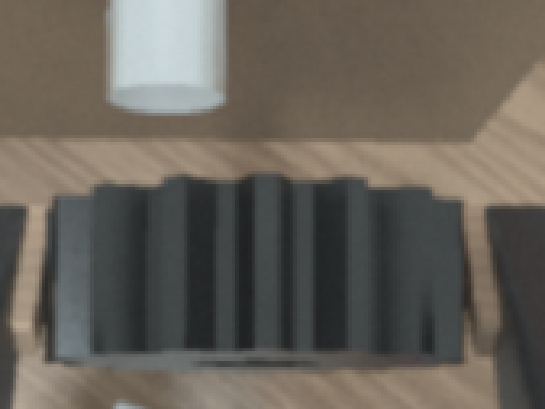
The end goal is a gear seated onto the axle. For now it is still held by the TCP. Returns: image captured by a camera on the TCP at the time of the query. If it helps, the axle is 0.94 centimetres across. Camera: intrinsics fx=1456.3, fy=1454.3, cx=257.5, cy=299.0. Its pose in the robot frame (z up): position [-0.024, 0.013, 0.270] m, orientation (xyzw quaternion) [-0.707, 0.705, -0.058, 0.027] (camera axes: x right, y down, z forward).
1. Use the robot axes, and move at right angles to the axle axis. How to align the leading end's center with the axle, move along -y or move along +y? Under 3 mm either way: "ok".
+y
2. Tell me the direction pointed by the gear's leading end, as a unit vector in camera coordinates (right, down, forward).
[0.00, -1.00, 0.10]
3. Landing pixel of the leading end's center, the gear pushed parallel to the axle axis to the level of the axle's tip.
(255, 116)
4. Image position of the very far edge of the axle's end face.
(167, 112)
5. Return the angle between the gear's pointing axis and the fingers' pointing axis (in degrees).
39°
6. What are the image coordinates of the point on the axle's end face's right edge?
(223, 99)
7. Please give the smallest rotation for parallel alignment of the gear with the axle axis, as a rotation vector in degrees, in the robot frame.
[0, 1, 0]
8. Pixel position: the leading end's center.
(255, 210)
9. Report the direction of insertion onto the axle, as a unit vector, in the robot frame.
[1.00, 0.00, 0.00]
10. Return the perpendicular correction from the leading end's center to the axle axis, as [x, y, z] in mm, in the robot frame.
[0.0, 7.6, 5.5]
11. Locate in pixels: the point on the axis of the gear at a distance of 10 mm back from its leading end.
(255, 328)
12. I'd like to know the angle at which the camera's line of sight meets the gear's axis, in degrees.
81°
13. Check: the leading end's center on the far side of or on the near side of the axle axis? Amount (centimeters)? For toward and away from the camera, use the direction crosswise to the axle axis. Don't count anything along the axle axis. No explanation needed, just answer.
Far side, 0.56 cm
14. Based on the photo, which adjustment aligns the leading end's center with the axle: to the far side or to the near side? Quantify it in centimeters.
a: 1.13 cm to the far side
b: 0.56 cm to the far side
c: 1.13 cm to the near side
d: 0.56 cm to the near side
d
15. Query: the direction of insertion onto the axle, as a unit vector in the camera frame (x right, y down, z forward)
[0.00, -0.99, 0.12]
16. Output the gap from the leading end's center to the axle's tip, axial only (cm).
0.82 cm
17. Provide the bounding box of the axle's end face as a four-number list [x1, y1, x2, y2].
[107, 83, 223, 112]
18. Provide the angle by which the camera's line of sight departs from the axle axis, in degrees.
75°
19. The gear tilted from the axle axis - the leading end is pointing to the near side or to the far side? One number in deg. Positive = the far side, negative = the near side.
-1
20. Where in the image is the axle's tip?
(165, 98)
